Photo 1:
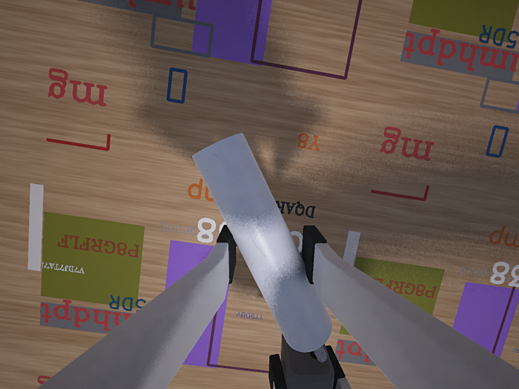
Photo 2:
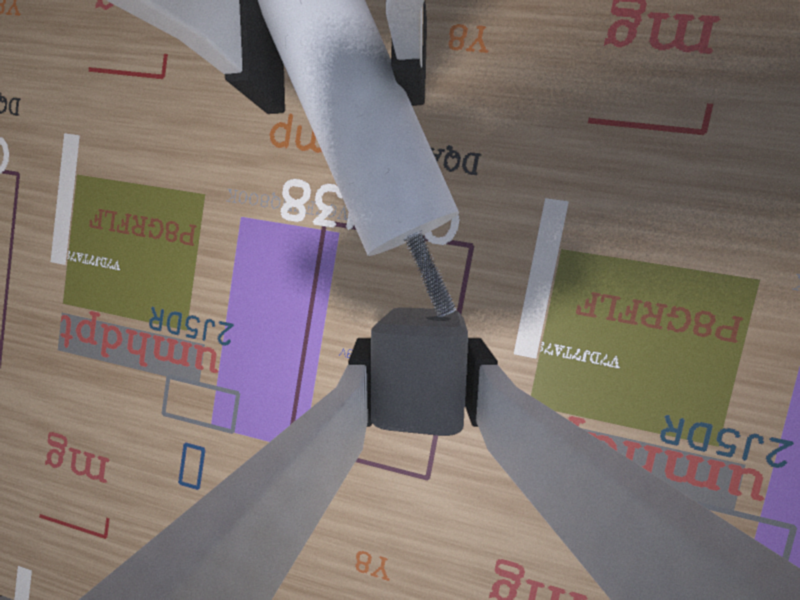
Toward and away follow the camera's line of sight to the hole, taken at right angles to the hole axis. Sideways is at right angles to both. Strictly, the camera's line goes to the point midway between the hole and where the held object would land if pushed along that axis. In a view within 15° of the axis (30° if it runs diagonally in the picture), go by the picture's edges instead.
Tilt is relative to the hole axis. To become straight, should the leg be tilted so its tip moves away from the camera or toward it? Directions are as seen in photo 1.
It should be tilted so its tip moves toward the camera.
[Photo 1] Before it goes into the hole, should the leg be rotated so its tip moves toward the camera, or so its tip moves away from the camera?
It should be rotated so its tip moves toward the camera.
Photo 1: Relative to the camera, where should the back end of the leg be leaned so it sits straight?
Away from the camera
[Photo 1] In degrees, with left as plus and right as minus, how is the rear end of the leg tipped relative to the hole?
+23°
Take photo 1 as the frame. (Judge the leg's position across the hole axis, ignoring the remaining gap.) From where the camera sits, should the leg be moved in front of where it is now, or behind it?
behind
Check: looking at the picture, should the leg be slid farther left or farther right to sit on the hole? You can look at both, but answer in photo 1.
Farther left
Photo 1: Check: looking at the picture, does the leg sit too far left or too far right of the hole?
Too far right
